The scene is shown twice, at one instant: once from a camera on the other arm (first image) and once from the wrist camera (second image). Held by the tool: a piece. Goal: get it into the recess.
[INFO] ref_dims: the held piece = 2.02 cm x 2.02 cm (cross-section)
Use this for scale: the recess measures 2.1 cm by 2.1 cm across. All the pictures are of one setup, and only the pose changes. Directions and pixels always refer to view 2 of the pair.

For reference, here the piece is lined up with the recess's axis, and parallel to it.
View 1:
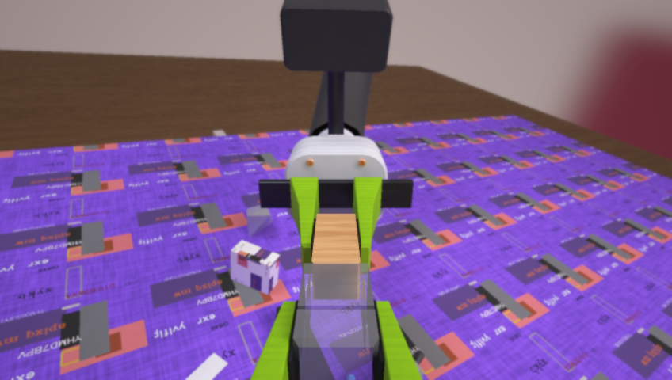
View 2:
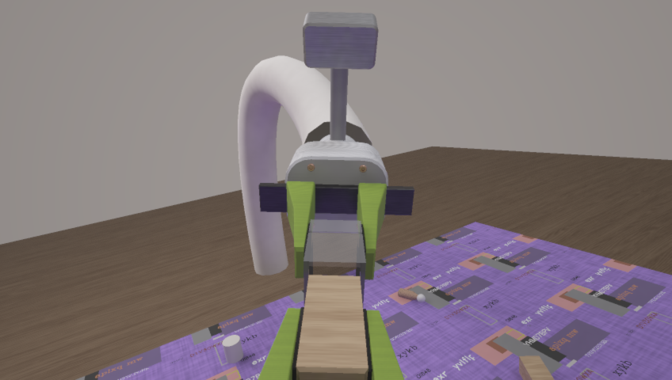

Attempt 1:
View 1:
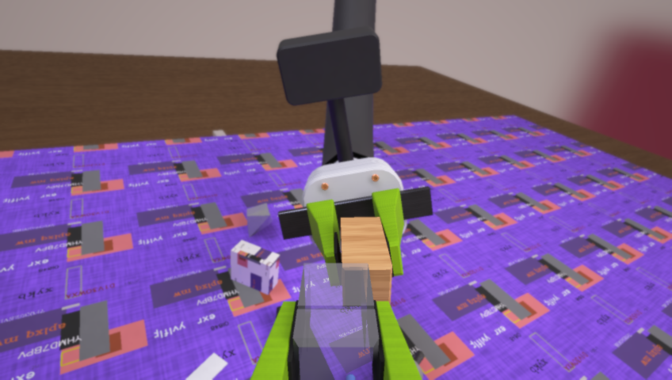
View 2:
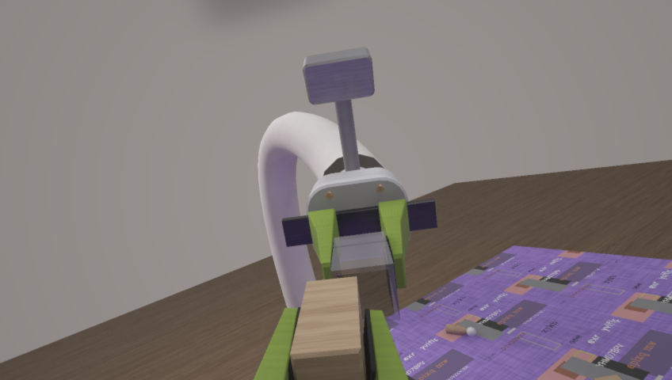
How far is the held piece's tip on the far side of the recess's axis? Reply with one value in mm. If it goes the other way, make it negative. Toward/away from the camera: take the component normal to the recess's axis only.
1.7
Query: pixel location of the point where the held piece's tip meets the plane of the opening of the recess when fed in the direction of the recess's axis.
[335, 299]

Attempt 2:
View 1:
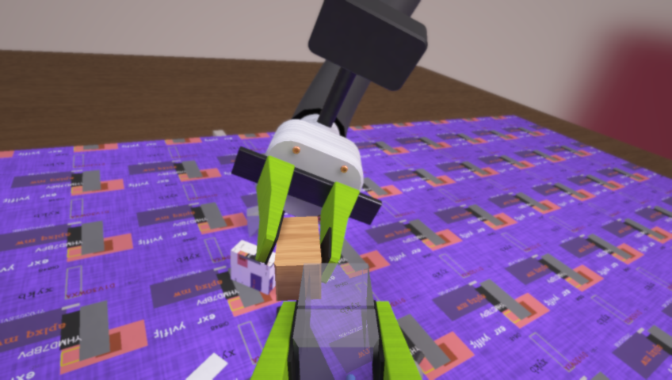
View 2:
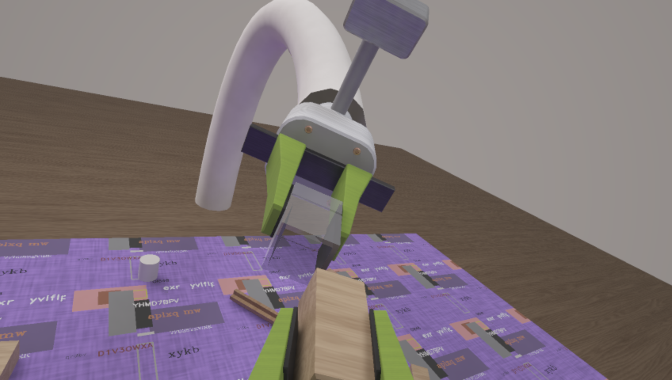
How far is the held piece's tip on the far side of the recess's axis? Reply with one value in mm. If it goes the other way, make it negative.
8.0
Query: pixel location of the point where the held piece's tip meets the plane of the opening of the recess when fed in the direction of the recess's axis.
[331, 277]

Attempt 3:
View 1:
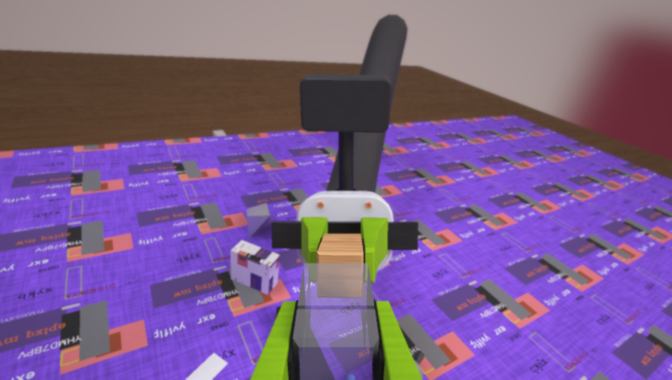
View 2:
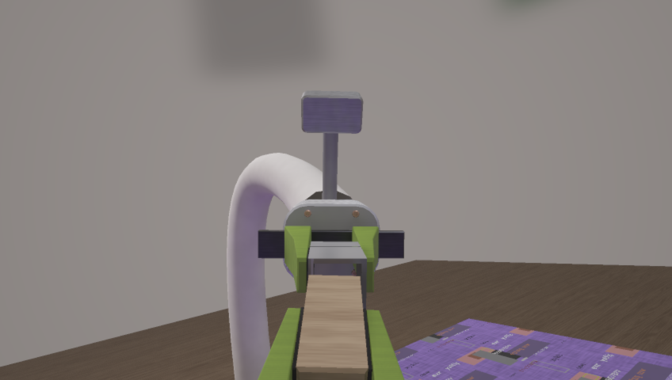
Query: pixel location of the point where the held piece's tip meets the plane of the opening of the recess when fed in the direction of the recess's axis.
[333, 287]
